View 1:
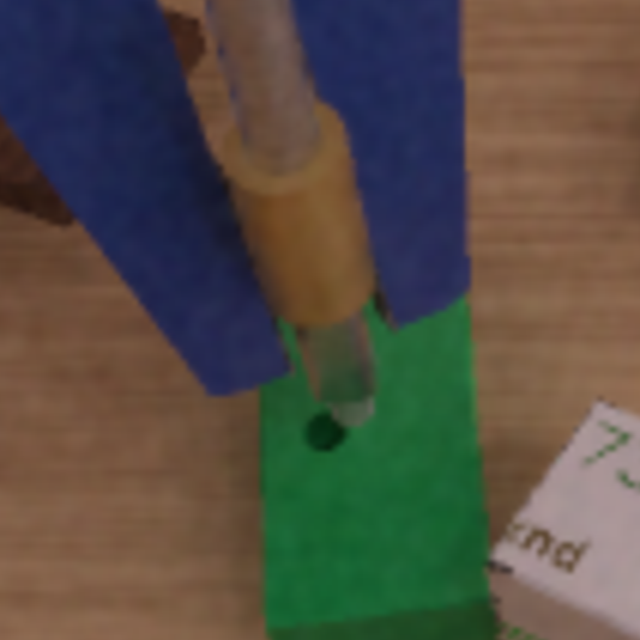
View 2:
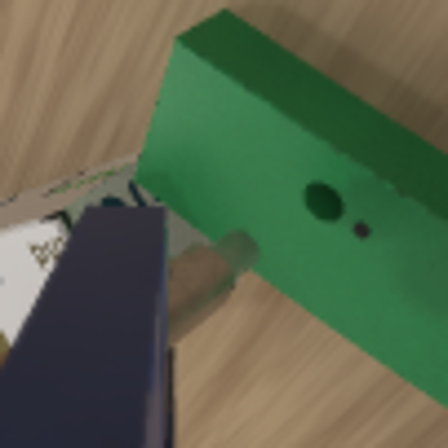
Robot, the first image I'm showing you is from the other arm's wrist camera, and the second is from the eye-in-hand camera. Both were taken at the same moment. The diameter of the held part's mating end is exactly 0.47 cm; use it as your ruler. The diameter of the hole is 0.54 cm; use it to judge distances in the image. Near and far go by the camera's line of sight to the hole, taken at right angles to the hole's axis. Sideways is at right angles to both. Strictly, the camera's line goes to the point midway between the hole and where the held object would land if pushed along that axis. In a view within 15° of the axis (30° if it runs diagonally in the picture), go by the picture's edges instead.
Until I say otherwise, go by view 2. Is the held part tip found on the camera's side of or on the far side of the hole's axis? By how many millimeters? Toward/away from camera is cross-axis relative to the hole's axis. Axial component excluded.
far side, 5.3 mm

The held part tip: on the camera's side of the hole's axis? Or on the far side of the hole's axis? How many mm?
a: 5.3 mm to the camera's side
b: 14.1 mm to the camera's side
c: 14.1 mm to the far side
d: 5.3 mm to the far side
d
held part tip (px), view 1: [353, 409]
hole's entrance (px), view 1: [325, 431]
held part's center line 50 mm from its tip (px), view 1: [273, 107]
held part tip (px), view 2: [243, 246]
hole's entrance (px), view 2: [323, 202]
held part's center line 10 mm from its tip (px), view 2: [186, 292]
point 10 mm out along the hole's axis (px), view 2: [273, 246]
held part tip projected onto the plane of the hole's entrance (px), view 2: [286, 209]
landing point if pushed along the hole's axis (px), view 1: [364, 452]

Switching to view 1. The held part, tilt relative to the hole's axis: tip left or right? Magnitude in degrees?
0°
